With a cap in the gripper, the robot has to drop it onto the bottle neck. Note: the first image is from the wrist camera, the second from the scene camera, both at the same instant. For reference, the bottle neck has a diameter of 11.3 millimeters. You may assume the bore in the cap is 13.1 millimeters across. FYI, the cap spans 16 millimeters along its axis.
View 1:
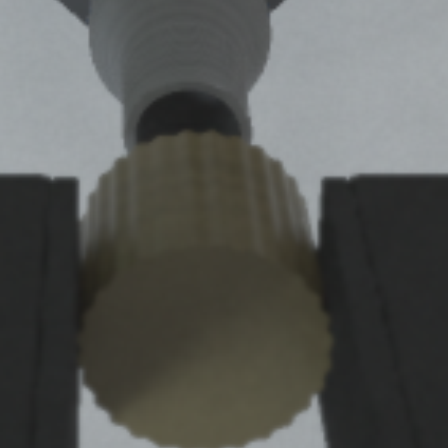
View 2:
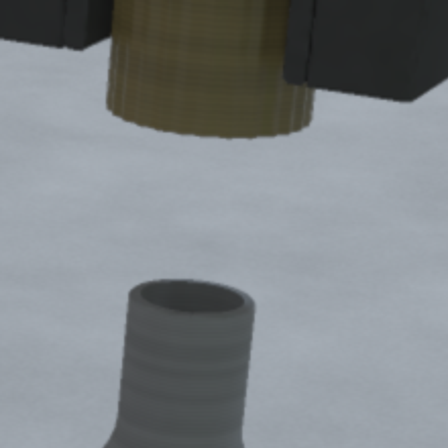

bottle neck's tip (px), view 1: (187, 136)
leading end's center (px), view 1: (195, 230)
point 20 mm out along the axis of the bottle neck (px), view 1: (197, 260)
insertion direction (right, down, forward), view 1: [0.00, -0.45, 0.89]
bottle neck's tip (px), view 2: (192, 296)
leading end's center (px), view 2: (208, 112)
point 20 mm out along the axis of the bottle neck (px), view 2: (214, 75)
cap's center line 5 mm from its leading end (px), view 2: (213, 55)
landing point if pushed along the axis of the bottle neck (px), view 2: (189, 299)
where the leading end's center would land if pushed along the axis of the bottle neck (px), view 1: (187, 128)
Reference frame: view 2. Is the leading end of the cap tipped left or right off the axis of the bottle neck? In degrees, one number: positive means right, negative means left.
0
